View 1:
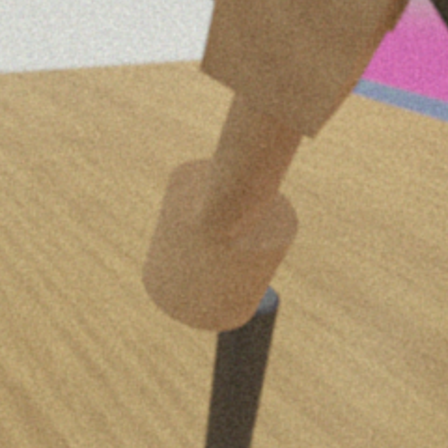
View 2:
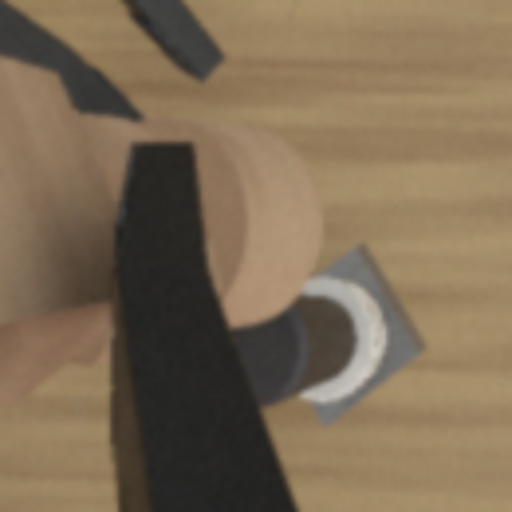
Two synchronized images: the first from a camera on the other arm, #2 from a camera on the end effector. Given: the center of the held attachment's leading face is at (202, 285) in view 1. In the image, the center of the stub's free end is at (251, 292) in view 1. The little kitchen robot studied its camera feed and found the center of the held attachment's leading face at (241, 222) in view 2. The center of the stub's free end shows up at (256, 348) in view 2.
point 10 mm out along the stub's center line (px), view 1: (257, 255)
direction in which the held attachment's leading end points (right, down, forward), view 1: [-0.42, 0.61, 0.68]
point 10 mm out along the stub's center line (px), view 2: (242, 350)
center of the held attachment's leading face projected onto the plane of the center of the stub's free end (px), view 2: (250, 225)
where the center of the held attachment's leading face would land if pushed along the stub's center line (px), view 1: (199, 313)
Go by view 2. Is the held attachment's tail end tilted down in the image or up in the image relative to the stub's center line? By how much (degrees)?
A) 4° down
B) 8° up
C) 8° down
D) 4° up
A
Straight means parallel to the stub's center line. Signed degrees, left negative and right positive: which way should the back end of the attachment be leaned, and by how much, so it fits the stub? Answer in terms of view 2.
+16°
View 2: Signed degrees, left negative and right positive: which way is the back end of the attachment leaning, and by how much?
-16°
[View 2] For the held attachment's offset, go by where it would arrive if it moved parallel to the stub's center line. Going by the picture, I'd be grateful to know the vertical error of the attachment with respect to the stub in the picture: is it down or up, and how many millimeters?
Up, 14.8 mm
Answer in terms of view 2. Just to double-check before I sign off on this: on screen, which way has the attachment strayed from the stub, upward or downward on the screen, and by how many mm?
Upward, 14.8 mm
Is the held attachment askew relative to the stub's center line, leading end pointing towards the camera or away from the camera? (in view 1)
away
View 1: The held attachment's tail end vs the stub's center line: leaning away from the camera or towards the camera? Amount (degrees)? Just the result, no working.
towards, 10°
